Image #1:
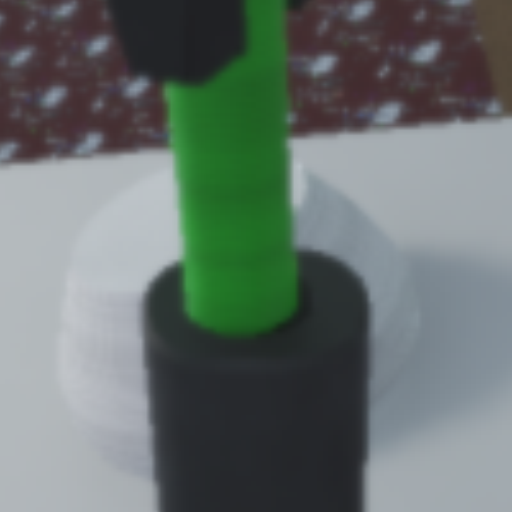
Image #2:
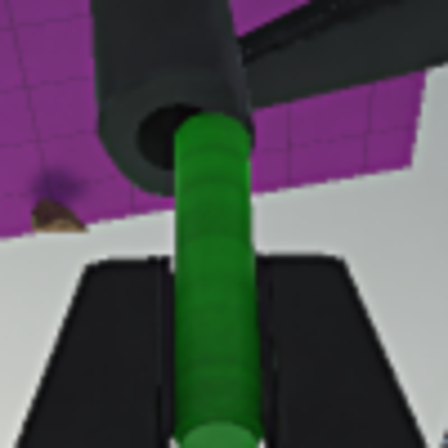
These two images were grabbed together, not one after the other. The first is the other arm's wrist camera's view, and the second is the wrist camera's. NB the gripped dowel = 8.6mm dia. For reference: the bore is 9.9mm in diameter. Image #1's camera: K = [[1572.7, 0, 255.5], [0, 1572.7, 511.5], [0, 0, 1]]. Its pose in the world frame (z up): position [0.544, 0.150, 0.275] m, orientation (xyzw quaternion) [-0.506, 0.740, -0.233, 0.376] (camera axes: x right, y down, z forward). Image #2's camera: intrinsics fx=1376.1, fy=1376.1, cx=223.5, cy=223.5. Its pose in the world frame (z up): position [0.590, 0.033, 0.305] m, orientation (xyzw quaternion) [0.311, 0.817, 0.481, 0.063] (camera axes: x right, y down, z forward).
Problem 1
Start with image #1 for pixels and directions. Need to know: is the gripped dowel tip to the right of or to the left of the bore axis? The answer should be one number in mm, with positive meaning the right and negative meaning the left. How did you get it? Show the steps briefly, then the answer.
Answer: Tip at (243,314), bore at (254,300)
Gap along the axis ≈ 1.4 mm
Pushed straight in, it lands at (243,328)
Its miss has a component of 12.0 px to the left
Scale that way ≈ 12.51 px/mm
Offset = 12.0 / 12.51 = 1.0 mm
Final answer: -1.0
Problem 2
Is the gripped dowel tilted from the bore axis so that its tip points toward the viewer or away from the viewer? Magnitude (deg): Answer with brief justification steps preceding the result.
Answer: Tip at (243,314)
10 mm back along its center line: (234,195)
If it were straight, that would be at (239,202)
The difference has a component of 7.1 px away from the viewer
At about 6.95 px/mm, that's 7.1 / 6.95 = 1.0 mm
Its tail end leans asin(1.0 / 10) = 6° that way, so its tip points toward the viewer
Final answer: toward, 6°
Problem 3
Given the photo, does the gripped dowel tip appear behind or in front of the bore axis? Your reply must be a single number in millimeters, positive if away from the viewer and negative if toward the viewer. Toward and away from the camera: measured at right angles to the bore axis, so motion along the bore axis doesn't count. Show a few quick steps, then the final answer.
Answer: Image #1: tip at (243,314), bore at (254,300)
Image #2: tip at (211,136), bore at (177,137)
Let g be the gap along the axis, d the offset away from image #1's camera, and s the offset to the right in image #1
s ≈ -1.0 mm
In image #1 it looks -1.1 mm out along the axis: 0.83 g + 0.56 d = -1.1
In image #2 it looks 4.0 mm across the axis (right is positive): -0.93 d - 0.37 s = 4.0
Solving: g = 1.3 mm, d = -3.9 mm
Final answer: -3.9
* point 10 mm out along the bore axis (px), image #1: (251,191)
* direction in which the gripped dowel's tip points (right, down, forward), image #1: [0.06, 0.81, 0.59]
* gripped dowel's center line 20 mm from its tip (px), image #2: (214,260)
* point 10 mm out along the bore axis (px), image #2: (184,191)
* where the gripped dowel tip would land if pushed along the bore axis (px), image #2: (210,130)
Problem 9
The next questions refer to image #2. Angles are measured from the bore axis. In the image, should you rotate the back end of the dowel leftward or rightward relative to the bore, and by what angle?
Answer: Rightward, 5°
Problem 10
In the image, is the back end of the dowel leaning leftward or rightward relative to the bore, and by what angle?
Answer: Leftward, 5°
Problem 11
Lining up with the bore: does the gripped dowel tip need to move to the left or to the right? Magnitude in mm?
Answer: left, 4.0 mm
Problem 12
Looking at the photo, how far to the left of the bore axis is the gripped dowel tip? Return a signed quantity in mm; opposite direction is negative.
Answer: -4.0
